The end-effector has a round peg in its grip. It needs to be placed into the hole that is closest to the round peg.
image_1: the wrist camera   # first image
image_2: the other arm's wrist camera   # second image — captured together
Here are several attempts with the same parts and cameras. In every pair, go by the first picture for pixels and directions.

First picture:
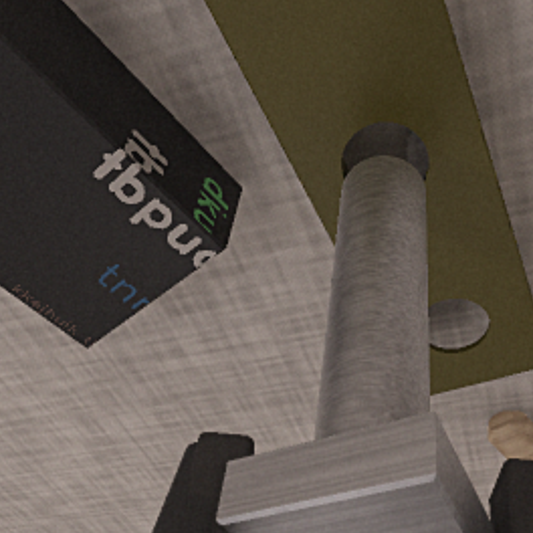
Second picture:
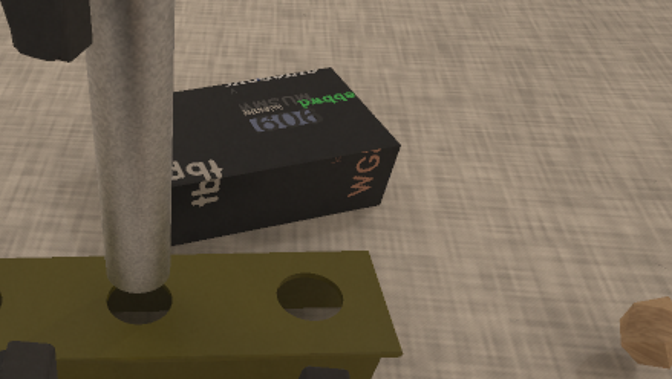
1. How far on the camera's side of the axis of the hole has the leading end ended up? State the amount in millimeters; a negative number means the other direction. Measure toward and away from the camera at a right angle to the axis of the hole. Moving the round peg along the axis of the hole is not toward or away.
0.0

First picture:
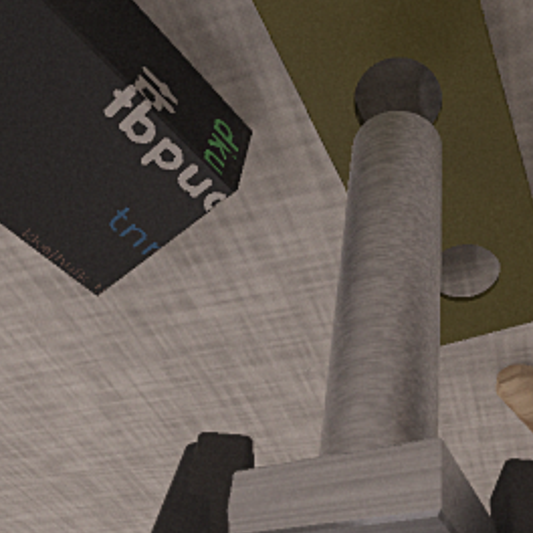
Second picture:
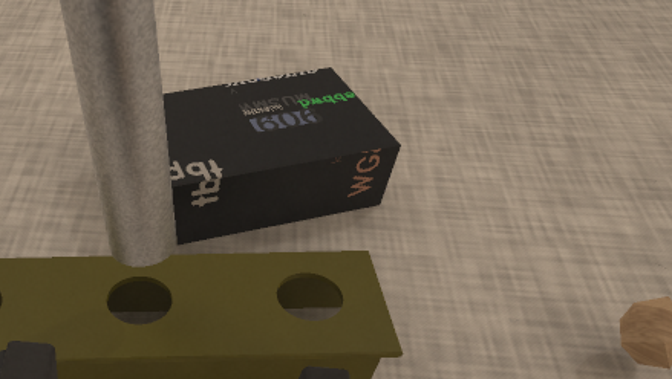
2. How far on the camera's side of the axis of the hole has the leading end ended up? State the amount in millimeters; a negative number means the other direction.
+1.6

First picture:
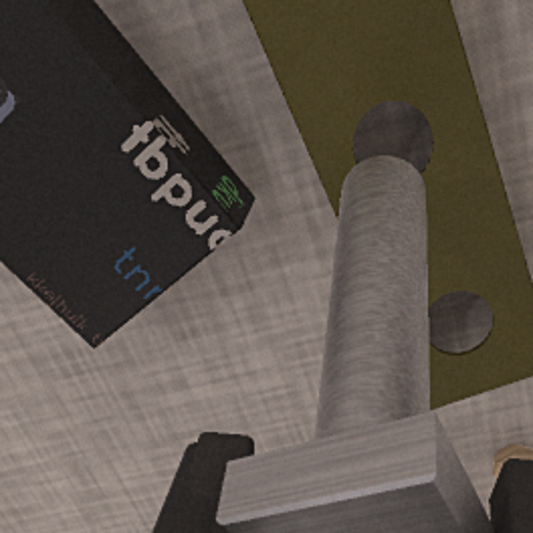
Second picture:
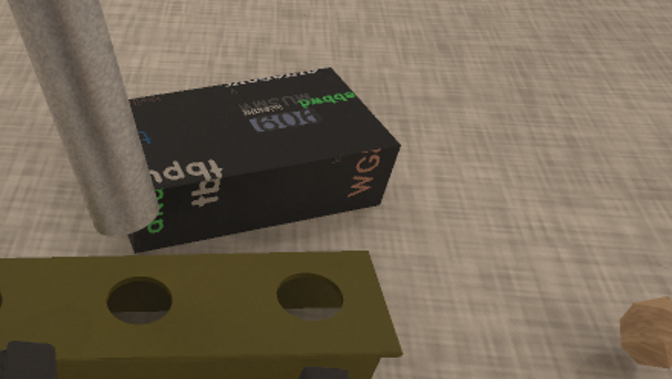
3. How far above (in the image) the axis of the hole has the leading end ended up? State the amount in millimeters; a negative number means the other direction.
-3.3
